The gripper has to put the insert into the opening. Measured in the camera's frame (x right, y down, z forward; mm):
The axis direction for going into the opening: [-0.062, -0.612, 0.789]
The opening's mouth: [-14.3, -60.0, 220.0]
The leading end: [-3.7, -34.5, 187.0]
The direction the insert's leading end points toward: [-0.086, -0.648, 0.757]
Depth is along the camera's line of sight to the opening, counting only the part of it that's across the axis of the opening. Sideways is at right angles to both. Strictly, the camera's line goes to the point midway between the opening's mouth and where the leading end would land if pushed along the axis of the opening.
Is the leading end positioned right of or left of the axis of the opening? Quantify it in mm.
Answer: 8 mm right
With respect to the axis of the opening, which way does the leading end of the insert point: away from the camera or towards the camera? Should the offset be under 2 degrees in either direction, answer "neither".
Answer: Towards
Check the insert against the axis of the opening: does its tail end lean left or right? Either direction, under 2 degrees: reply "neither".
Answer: neither
